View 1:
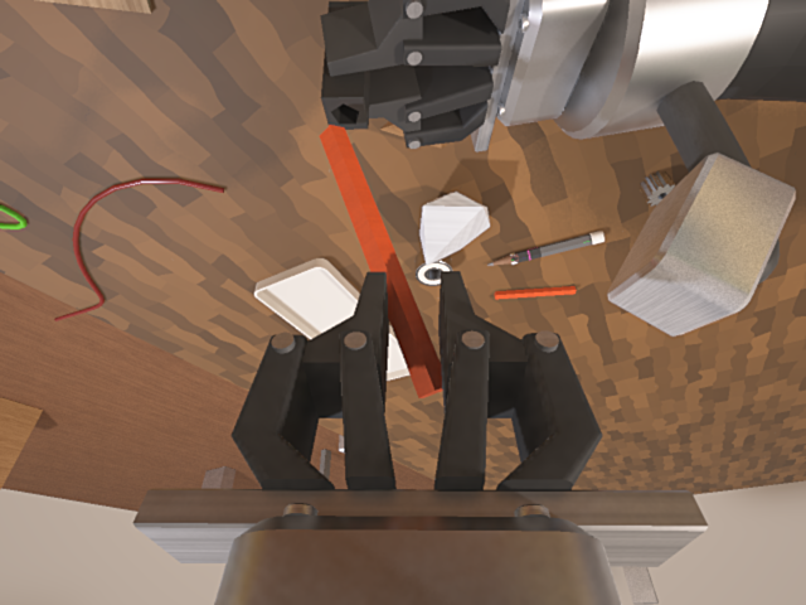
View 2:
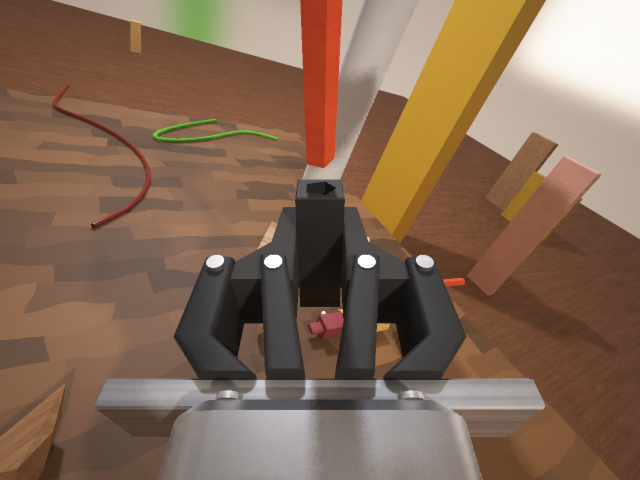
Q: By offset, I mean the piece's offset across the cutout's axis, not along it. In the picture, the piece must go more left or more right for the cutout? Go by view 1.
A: More right

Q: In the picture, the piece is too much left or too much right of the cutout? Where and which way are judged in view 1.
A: Too much left

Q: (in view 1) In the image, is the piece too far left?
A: Yes

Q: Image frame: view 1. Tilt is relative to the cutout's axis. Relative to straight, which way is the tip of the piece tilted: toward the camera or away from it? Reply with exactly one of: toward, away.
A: away

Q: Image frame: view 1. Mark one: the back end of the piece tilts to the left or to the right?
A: right

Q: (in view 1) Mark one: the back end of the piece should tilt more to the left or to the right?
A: left

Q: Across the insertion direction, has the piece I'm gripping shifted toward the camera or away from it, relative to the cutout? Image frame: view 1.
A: It has shifted away from the camera.
